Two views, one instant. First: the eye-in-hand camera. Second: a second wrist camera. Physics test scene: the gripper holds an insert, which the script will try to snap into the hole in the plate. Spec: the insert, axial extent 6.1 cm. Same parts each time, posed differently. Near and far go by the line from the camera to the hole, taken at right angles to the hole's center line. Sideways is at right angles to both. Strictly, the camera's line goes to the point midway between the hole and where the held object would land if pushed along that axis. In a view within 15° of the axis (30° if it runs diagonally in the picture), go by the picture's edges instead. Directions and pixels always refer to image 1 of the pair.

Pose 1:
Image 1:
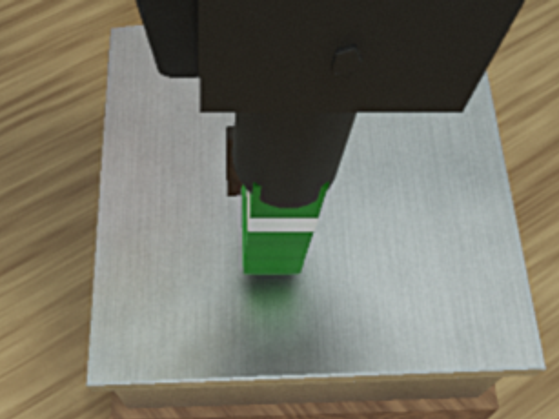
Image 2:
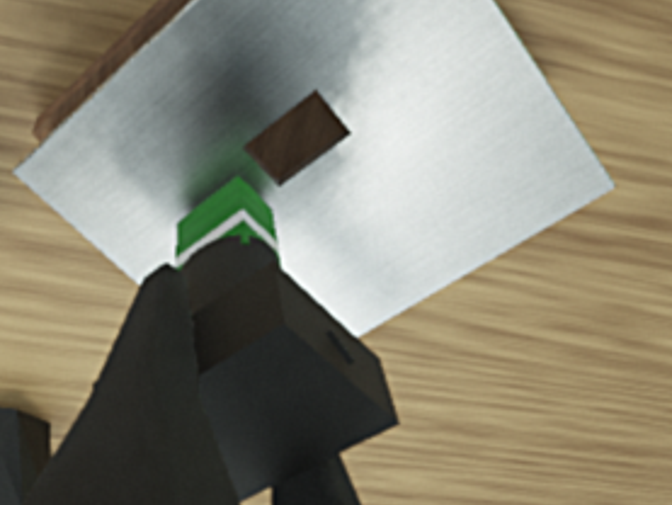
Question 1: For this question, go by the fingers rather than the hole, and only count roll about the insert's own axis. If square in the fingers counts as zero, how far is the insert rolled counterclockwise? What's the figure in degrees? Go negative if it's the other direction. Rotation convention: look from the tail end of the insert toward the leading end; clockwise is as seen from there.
0
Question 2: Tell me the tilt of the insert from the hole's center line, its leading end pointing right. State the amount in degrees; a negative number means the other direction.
-6
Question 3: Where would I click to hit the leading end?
[269, 236]
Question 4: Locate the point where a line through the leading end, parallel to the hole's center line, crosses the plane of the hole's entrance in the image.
[269, 244]
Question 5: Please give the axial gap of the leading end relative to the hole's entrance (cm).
0.3

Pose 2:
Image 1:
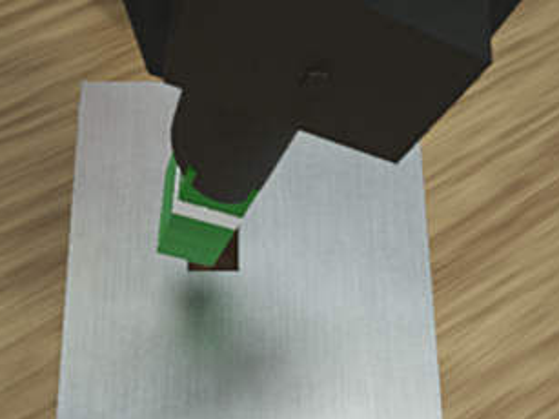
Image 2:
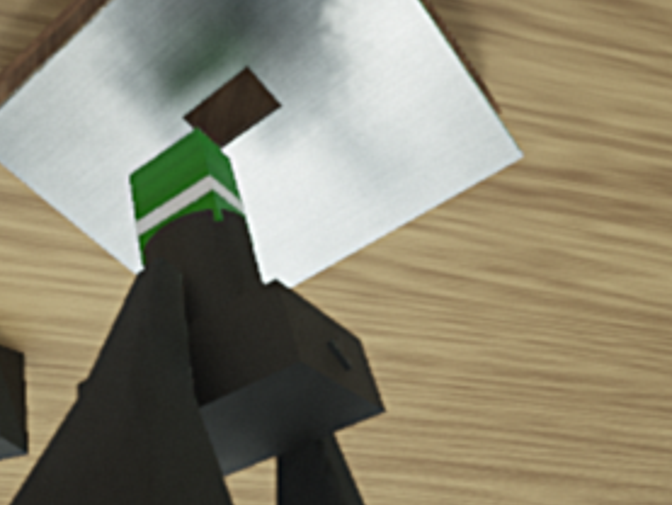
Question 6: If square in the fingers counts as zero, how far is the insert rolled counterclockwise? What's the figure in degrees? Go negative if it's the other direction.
-5
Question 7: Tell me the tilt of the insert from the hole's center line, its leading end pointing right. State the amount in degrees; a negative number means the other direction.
-18
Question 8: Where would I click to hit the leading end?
[187, 221]
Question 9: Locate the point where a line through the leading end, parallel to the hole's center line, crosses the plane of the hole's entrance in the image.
[190, 269]
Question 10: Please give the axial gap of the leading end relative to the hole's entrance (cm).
1.9

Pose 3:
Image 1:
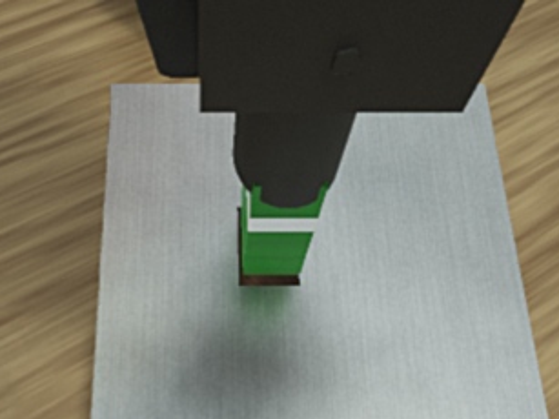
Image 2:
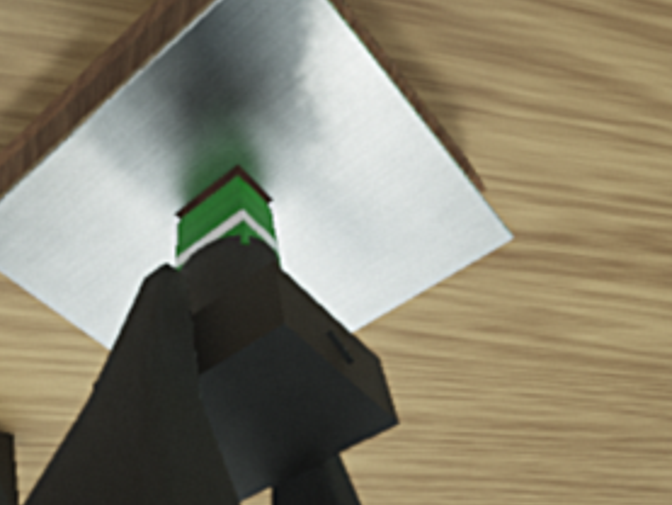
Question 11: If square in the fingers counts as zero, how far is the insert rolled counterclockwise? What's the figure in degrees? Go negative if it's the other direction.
0
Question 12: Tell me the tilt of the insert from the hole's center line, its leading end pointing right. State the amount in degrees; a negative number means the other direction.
0
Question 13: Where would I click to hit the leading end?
[269, 236]
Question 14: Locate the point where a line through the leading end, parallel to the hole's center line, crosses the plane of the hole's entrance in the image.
[267, 245]
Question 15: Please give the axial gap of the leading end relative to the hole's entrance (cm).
0.3

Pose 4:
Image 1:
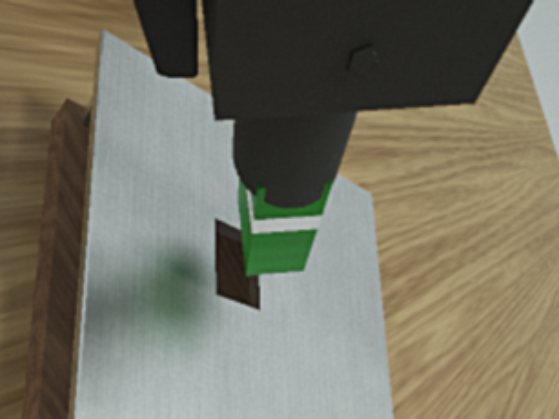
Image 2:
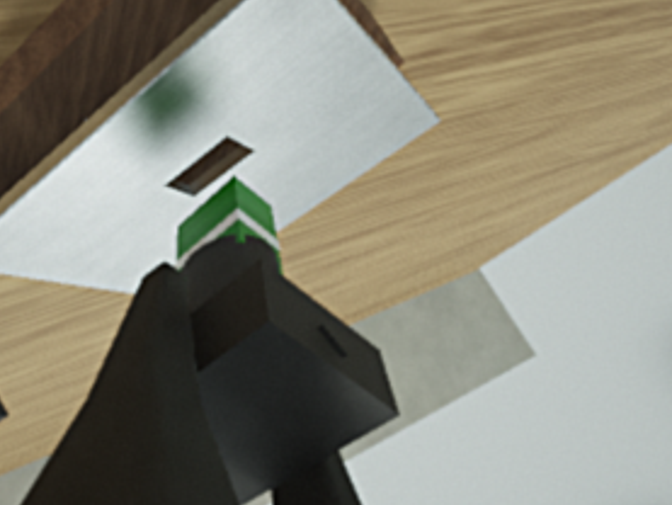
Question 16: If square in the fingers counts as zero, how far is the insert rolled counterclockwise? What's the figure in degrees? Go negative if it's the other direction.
5
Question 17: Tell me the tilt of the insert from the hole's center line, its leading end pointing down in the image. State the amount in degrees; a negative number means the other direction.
25
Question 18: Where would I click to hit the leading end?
[269, 236]
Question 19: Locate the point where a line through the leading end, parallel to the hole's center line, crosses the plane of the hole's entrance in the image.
[232, 266]
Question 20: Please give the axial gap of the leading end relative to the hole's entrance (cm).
1.3

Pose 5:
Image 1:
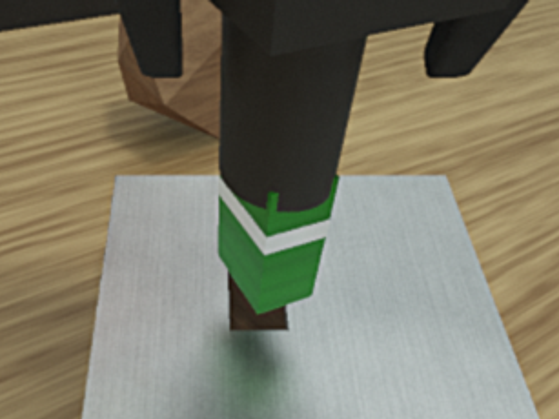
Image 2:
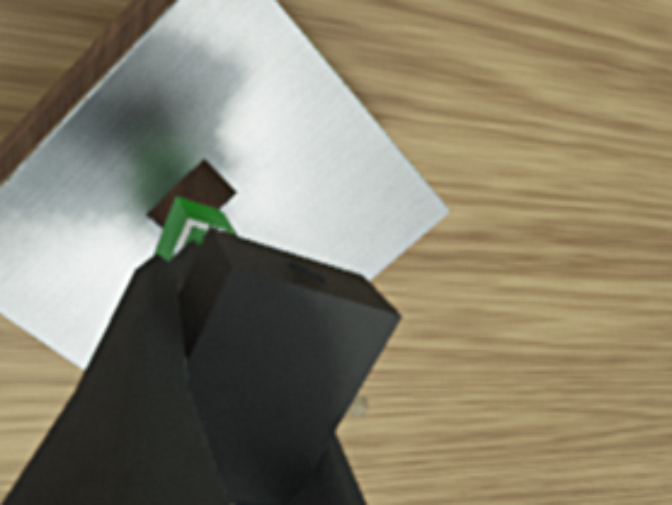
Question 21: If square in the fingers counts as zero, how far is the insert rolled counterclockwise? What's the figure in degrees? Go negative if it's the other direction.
23
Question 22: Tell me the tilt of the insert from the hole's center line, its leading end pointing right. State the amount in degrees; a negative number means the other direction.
1
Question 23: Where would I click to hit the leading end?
[262, 277]
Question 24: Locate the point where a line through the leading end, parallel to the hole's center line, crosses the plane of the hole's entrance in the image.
[257, 315]
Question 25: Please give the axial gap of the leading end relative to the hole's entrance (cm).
1.1
